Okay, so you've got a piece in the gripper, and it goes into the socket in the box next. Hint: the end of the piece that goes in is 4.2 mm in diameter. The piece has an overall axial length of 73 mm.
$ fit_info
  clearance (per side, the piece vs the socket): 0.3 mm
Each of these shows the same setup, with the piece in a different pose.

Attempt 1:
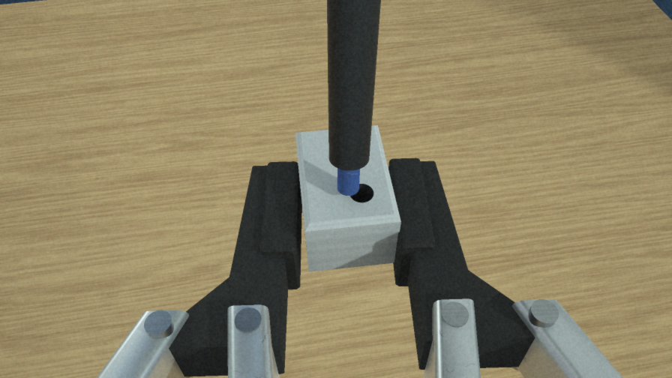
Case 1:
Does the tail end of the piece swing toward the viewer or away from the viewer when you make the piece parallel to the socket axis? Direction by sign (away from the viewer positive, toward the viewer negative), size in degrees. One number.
-9

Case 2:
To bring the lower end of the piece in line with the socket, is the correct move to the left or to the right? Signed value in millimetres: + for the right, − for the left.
3
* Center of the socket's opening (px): (361, 193)

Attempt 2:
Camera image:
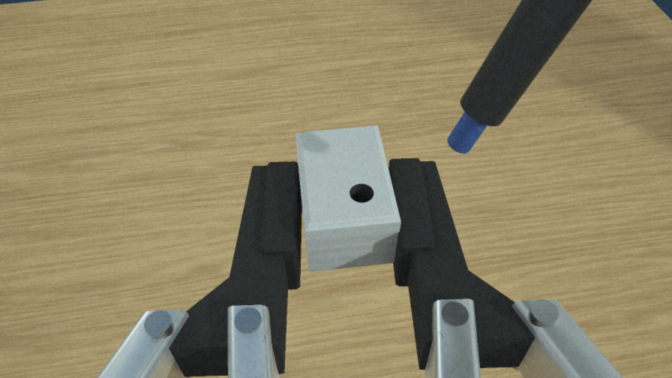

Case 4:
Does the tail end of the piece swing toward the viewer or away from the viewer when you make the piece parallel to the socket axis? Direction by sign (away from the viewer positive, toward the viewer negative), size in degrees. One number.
-9

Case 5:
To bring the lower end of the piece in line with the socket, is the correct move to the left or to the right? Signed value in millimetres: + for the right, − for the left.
-16
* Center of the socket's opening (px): (361, 193)

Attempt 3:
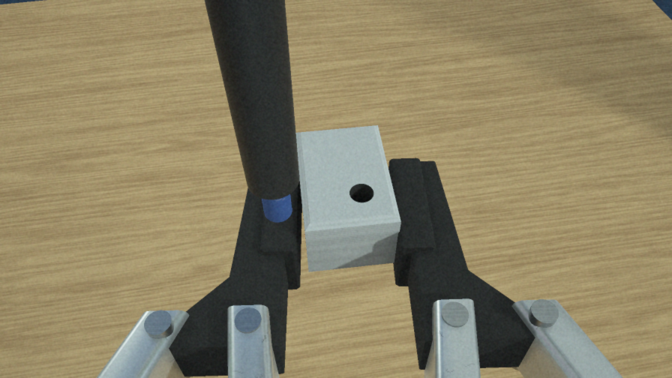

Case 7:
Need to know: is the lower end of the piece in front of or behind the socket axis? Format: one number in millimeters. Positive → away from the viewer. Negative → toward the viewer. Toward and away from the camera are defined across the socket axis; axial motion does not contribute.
-16

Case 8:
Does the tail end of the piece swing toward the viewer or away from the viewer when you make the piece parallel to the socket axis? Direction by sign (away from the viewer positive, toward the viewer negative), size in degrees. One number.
0

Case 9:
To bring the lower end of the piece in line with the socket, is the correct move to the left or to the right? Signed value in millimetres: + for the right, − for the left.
14
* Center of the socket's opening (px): (361, 193)

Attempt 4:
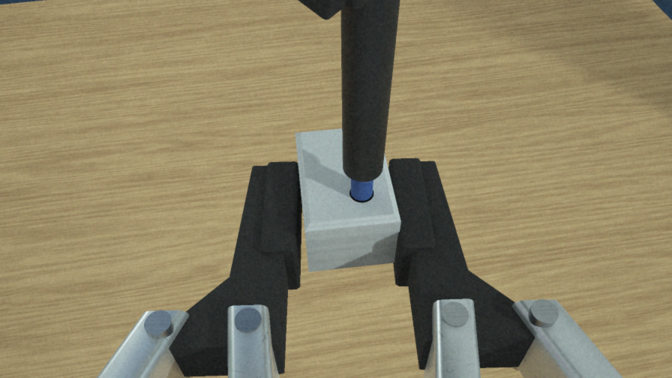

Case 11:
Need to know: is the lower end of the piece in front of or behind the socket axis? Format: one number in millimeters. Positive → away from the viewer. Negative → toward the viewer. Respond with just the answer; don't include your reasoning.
0

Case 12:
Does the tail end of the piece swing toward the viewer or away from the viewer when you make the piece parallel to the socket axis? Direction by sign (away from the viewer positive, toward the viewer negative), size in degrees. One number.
0

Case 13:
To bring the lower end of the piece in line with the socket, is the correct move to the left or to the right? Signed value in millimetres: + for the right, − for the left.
0
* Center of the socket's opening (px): (361, 193)

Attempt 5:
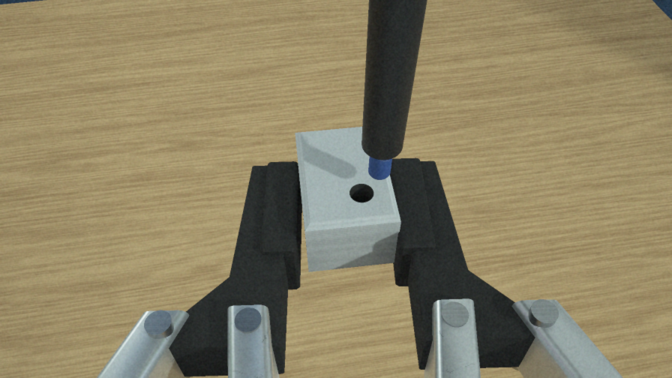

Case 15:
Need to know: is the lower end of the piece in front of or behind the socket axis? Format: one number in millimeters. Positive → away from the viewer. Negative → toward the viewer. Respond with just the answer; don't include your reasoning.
2

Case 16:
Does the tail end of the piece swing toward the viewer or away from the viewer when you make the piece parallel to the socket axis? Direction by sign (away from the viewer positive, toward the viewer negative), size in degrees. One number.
1

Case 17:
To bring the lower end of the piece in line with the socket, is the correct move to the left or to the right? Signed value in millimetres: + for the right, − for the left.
-3
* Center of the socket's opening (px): (361, 193)

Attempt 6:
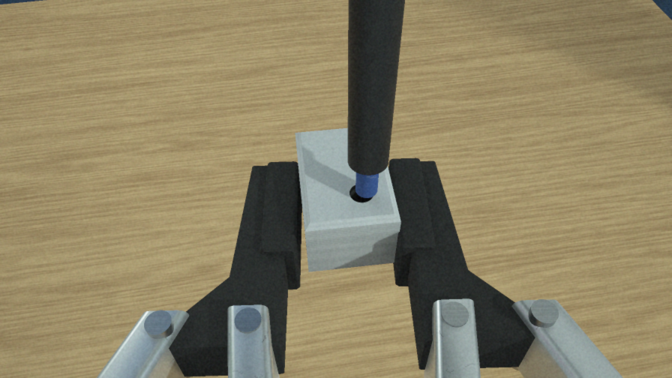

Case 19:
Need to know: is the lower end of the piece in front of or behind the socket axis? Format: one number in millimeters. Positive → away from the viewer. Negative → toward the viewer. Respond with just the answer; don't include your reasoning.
-1

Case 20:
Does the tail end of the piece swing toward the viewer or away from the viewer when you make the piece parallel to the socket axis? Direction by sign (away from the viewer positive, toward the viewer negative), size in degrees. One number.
-5

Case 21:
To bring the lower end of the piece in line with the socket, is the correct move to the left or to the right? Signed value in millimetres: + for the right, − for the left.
-1
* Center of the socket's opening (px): (361, 193)

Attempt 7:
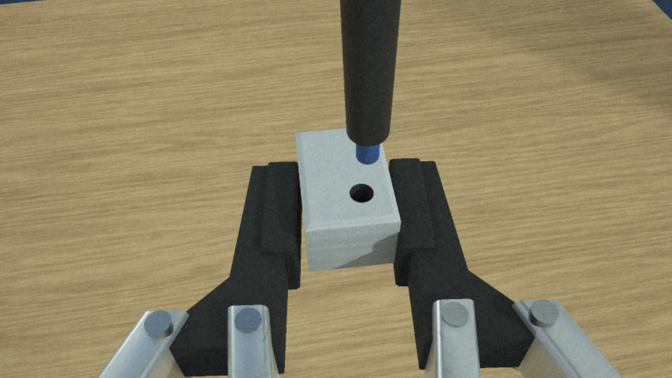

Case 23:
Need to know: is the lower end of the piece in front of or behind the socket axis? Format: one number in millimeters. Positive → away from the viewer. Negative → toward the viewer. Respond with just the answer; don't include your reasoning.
1

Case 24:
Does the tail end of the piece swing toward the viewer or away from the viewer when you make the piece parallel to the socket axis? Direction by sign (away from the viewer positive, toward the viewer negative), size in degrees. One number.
7

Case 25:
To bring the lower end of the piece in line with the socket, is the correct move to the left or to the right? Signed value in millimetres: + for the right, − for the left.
-1
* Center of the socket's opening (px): (361, 193)

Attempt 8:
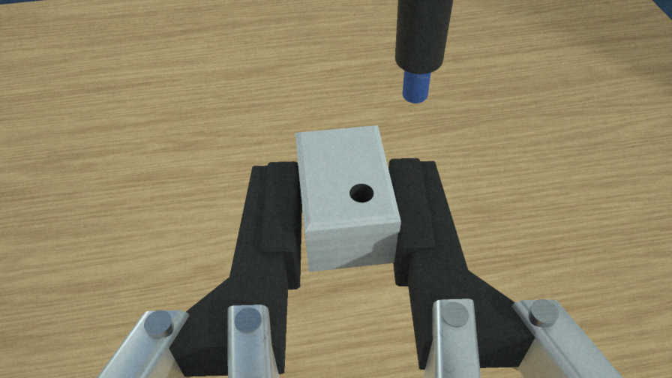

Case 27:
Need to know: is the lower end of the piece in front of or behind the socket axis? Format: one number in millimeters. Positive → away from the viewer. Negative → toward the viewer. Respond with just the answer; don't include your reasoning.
4

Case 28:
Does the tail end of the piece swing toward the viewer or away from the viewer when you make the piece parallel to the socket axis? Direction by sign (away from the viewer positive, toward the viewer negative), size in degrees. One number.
2

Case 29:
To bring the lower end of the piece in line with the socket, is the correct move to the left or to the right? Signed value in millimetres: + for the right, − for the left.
-8
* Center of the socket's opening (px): (361, 193)
